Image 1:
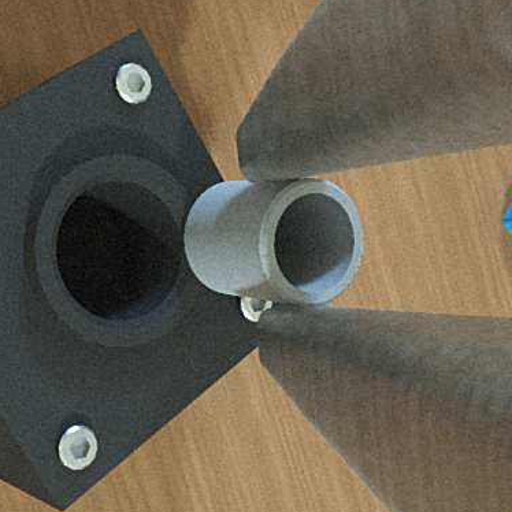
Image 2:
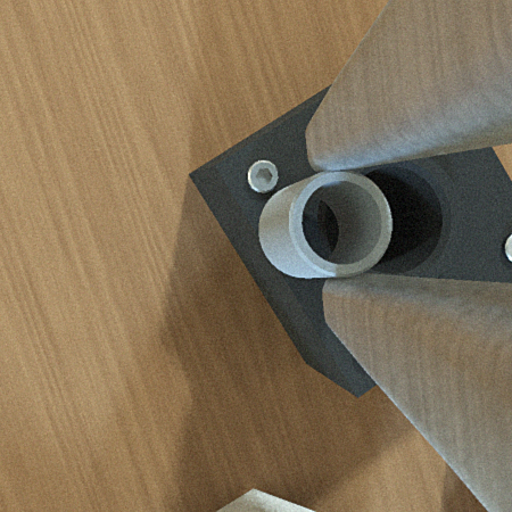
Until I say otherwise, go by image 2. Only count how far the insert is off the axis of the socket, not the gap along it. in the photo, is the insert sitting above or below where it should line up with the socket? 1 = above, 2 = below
2

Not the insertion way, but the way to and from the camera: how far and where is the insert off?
15.1 mm too close to the camera

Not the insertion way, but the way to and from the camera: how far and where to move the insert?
15.1 mm farther from the camera

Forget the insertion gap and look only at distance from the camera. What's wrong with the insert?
Too close to the camera.

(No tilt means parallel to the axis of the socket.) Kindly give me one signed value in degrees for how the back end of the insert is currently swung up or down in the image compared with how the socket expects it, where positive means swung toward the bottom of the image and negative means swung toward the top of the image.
-5°

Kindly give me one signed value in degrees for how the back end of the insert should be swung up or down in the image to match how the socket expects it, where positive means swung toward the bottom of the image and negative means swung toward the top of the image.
+5°
